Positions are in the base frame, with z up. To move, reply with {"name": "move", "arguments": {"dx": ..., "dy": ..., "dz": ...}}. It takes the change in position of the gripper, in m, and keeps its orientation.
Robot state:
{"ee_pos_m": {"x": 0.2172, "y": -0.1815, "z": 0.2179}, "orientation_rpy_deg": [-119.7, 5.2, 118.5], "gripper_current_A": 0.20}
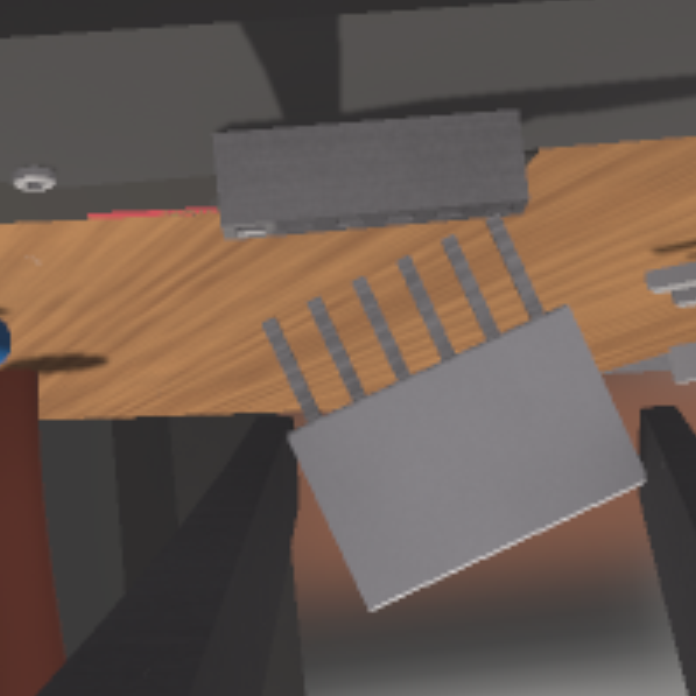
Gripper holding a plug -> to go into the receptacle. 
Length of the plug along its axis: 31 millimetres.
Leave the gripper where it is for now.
{"name": "move", "arguments": {"dx": 0.0000, "dy": 0.0000, "dz": 0.0000}}
